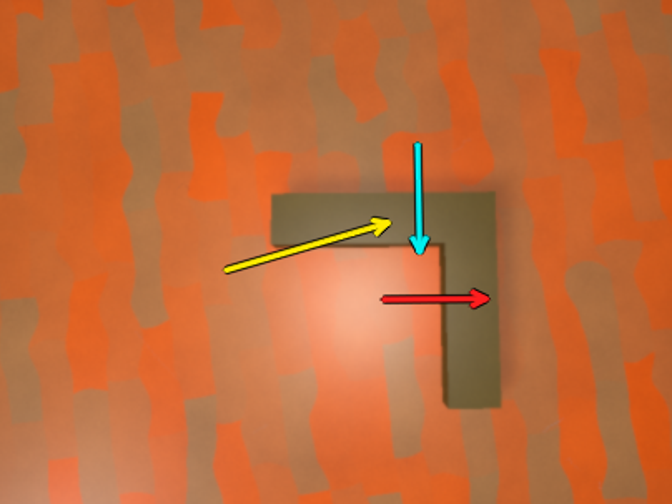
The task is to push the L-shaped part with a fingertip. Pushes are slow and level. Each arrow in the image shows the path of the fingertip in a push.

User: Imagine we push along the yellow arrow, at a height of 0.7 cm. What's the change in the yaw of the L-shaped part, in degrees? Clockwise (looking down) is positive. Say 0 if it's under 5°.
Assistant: 22
